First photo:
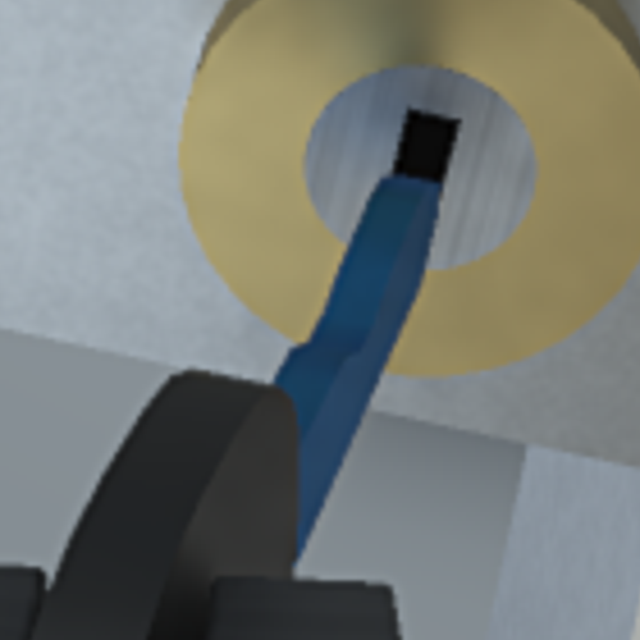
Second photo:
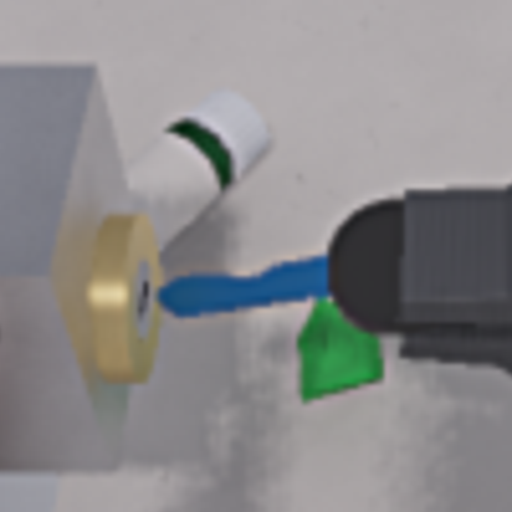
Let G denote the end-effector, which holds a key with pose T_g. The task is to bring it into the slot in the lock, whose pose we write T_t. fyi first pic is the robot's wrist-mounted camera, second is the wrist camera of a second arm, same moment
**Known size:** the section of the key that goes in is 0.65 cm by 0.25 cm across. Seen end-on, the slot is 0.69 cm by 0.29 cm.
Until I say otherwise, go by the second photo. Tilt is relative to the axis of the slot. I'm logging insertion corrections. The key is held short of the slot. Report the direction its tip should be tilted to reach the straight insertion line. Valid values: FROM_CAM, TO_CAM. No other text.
TO_CAM

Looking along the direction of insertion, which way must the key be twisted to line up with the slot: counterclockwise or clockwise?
clockwise

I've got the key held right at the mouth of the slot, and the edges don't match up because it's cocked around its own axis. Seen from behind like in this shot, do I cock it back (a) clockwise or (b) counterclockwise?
a

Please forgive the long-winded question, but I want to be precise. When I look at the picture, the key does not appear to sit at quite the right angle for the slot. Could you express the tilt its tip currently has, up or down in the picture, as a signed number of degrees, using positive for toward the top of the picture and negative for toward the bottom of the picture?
-7.8°
